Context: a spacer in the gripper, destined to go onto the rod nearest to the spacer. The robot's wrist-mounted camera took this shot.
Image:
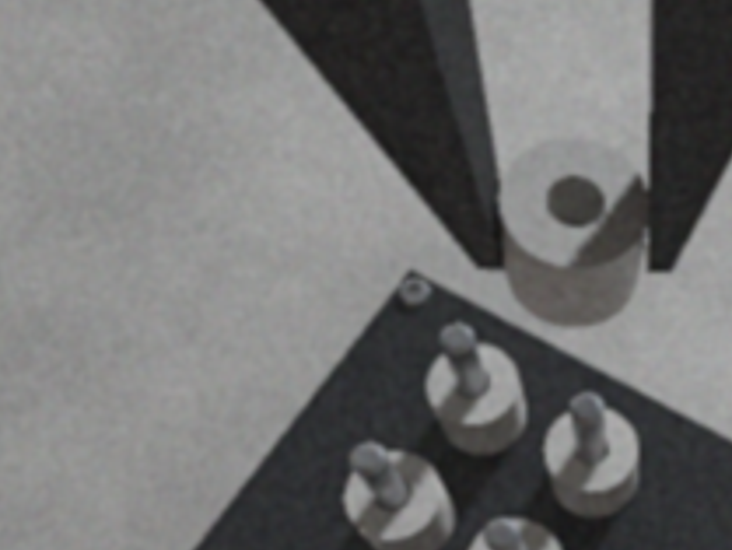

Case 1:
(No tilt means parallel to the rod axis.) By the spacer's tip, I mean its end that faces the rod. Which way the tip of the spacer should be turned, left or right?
It should be turned to the right.
